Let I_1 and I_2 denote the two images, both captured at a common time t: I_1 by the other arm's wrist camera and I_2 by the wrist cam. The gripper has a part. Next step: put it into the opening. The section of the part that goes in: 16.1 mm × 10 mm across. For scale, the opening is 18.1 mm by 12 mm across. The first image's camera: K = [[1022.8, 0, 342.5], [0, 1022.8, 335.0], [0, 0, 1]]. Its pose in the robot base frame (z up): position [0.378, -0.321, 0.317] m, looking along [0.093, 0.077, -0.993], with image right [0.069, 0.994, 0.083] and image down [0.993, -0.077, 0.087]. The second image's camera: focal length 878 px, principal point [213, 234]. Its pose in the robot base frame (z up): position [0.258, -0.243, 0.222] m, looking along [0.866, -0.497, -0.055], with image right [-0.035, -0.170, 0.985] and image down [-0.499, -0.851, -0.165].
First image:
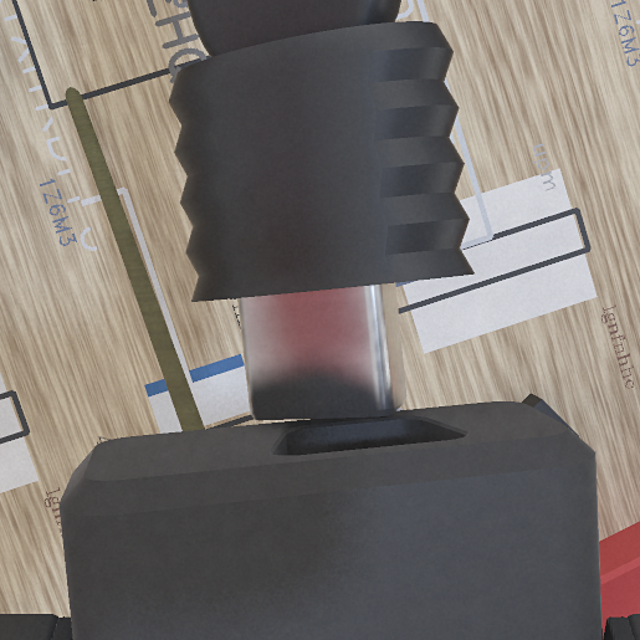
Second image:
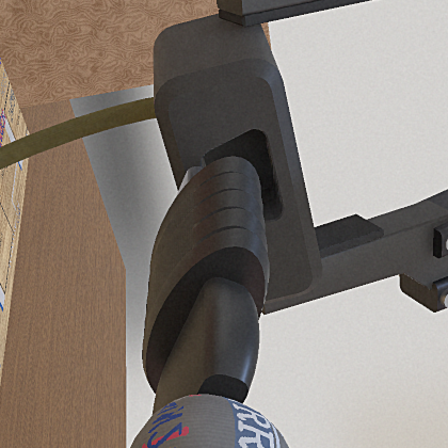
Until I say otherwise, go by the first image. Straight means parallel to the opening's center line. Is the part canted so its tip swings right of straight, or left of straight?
Right
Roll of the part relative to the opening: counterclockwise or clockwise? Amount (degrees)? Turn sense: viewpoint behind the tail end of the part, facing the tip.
clockwise, 35.4°
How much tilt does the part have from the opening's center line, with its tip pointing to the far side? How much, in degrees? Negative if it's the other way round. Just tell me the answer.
-3.6
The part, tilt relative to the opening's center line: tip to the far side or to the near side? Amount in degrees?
near side, 3.6°
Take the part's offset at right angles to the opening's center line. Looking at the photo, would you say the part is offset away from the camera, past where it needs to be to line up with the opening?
Yes
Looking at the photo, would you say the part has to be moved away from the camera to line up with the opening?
No
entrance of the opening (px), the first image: [363, 433]
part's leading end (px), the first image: [338, 410]
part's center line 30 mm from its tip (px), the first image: [307, 117]
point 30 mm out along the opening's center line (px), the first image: [342, 116]
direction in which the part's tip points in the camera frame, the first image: [0.10, 0.99, 0.06]
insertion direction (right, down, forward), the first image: [0.07, 0.99, 0.12]
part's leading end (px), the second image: [204, 200]
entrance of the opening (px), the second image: [241, 181]
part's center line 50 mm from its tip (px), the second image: [203, 395]
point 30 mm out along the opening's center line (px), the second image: [260, 272]
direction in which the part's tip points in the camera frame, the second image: [-0.01, -0.53, 0.85]
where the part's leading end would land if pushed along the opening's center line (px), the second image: [203, 197]
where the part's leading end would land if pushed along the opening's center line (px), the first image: [339, 420]
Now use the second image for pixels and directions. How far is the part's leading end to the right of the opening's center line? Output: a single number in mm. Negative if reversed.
-7
